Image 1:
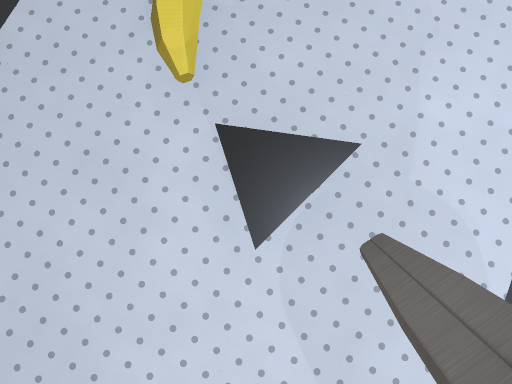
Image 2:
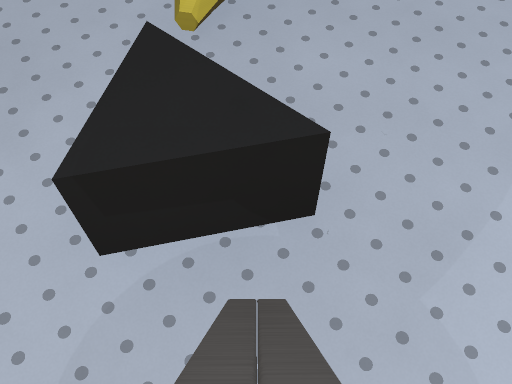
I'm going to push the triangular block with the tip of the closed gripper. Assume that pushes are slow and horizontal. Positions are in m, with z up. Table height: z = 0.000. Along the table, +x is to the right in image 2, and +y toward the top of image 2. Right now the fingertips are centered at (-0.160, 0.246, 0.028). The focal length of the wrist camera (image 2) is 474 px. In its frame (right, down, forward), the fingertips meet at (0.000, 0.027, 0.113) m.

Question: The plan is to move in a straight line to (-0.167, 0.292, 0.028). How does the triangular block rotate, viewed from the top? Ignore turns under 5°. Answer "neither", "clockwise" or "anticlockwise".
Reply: anticlockwise
